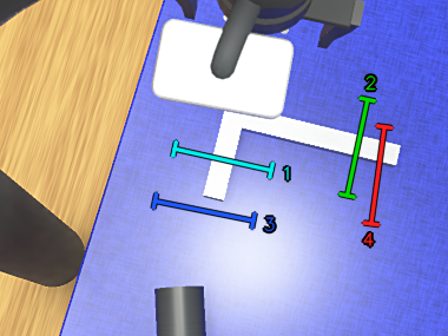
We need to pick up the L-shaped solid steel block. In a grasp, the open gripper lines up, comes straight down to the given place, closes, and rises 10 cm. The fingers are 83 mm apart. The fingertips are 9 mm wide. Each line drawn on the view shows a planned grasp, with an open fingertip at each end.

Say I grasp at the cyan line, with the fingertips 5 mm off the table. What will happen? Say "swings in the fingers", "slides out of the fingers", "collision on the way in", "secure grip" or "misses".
secure grip
